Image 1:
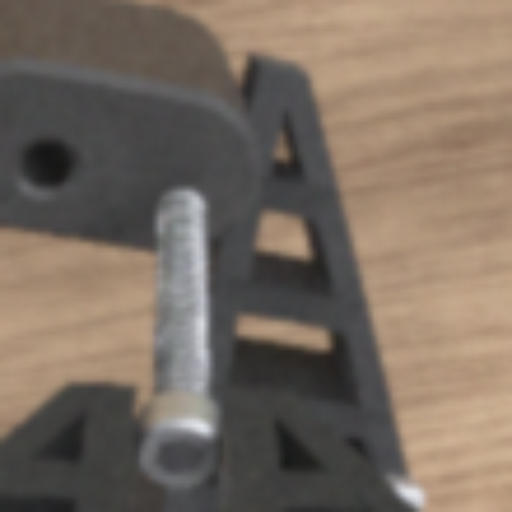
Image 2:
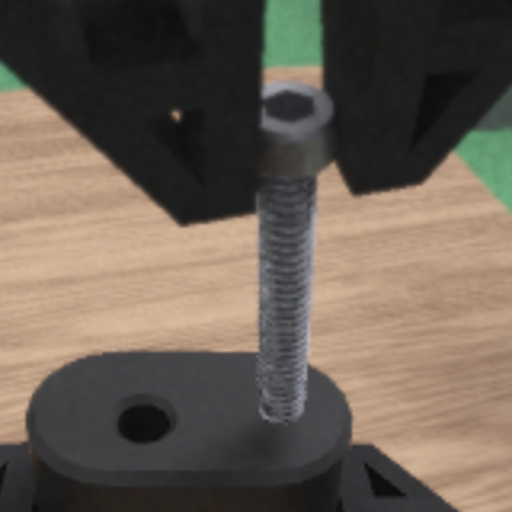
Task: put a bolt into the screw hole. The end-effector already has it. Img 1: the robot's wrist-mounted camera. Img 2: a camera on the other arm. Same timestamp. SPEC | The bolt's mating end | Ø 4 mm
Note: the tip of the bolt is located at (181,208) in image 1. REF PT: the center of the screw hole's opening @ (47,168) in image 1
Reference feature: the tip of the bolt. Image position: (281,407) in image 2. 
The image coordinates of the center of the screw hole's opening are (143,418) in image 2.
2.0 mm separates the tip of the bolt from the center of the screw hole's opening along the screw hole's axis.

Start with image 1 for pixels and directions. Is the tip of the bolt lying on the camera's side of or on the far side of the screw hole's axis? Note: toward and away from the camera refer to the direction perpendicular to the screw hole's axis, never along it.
Far side
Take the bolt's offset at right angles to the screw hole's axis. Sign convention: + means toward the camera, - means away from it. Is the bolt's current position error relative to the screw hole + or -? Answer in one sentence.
The error is -.
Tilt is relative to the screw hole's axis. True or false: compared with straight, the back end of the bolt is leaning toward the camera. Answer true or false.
false
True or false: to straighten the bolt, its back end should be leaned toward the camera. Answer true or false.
true
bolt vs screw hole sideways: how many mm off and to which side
10.8 mm, right
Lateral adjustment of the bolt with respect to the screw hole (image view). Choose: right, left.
Left
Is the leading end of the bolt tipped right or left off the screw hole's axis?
Right
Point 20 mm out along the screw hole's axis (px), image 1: (53,285)
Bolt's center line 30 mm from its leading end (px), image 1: (179,443)
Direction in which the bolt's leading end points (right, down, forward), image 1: [0.03, -0.67, 0.74]
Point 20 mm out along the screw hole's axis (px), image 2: (139,231)
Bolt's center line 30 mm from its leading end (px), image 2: (288,123)
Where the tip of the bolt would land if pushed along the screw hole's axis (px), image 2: (279,423)
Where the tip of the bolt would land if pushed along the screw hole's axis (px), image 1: (179,198)
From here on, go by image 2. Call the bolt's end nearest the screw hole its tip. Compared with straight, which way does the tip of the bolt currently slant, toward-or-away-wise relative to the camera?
Away from the camera
